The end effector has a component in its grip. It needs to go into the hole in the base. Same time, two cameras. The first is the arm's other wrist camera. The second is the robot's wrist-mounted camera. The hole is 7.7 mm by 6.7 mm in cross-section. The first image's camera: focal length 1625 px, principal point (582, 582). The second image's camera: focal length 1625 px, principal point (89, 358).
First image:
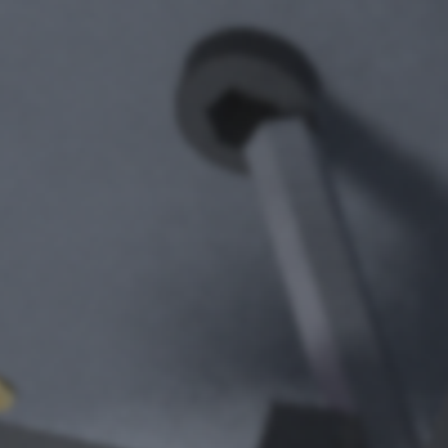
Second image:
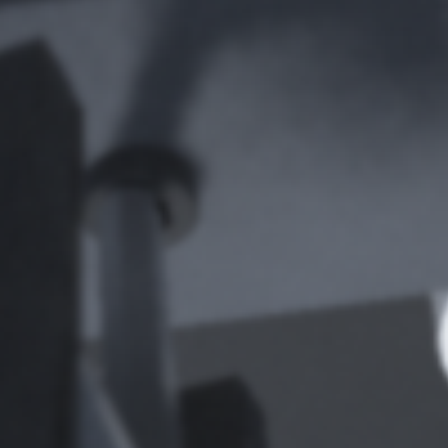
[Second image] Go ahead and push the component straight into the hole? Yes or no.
No. Swing the component's rear end 22 deg away from the camera, pivoting on its tip. Twist it 11 deg clockwise, as seen from its rear end. Move the component 1.2 mm right and 3.2 mm away from the camera. Then push it straight in.
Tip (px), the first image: (281, 141)
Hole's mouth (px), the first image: (246, 121)
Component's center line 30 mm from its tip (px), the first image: (367, 409)
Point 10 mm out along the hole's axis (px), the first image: (230, 191)
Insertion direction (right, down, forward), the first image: [0.01, -0.79, 0.62]
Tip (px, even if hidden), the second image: (129, 211)
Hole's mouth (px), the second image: (140, 217)
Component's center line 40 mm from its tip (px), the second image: (139, 398)
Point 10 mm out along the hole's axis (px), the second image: (142, 285)
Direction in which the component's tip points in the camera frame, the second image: [0.00, -0.49, 0.87]
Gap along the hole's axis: 2.2 mm
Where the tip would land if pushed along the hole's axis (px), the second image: (129, 197)
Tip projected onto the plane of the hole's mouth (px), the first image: (284, 126)
